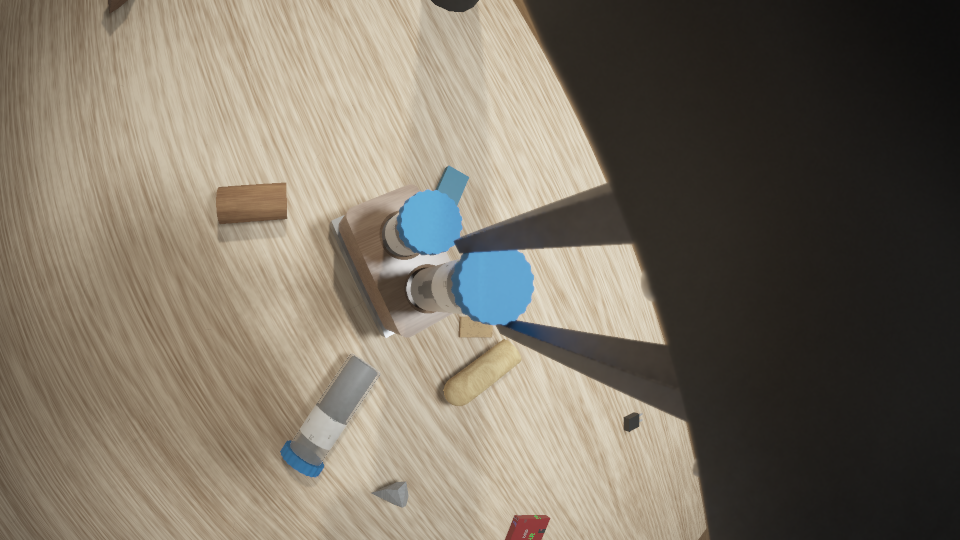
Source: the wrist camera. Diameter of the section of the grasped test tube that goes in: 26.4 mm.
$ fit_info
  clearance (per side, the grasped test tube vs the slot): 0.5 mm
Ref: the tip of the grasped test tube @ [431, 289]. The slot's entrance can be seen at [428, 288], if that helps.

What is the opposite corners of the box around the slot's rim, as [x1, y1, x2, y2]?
[407, 267, 448, 310]

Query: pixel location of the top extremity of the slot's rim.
[428, 267]

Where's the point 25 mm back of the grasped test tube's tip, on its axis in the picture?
[444, 288]

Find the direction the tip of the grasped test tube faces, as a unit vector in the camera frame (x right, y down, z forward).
[-0.40, 0.07, 0.91]

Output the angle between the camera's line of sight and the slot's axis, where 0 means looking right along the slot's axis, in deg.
19.8

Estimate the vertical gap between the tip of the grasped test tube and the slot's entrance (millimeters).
8

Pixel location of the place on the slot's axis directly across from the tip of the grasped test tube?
[432, 288]

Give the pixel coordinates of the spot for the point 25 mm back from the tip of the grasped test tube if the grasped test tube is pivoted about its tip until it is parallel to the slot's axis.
[446, 289]

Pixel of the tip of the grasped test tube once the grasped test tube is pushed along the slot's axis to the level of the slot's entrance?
[426, 289]

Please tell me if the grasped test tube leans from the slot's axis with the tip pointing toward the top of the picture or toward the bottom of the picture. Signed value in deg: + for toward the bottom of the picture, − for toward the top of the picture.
+1.5

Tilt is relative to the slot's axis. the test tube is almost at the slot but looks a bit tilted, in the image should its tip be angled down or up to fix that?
its tip should be angled up.

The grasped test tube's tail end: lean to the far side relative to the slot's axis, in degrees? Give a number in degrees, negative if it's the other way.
-3.8

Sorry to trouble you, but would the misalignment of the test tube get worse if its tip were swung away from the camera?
Yes
